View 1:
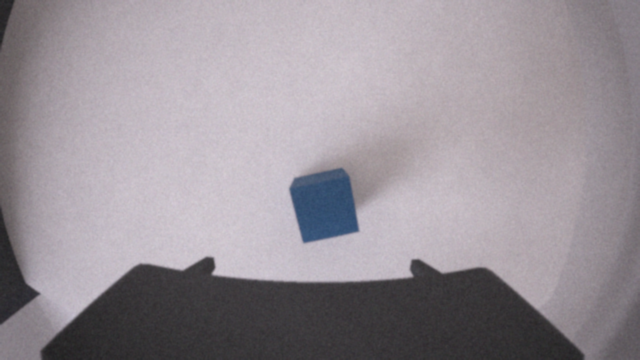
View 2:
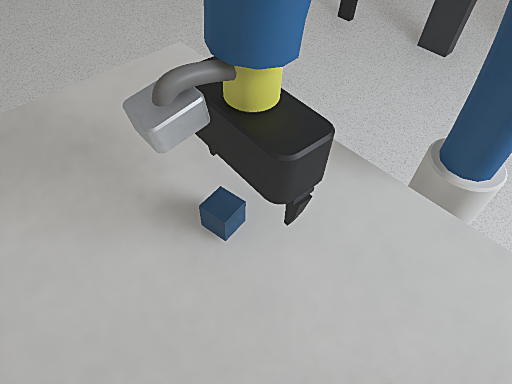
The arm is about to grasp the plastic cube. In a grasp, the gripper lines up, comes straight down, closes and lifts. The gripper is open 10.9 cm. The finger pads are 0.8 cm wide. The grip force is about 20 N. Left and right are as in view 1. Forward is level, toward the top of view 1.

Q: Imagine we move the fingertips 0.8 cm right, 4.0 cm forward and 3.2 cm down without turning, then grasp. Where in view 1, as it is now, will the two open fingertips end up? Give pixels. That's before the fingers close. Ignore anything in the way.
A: (237, 180) and (409, 182)

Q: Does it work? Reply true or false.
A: true

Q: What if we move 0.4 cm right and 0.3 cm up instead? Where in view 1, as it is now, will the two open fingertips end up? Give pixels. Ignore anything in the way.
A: (219, 265) and (418, 266)

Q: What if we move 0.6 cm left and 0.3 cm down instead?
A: (208, 259) and (399, 263)

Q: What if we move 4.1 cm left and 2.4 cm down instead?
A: (175, 239) and (334, 249)
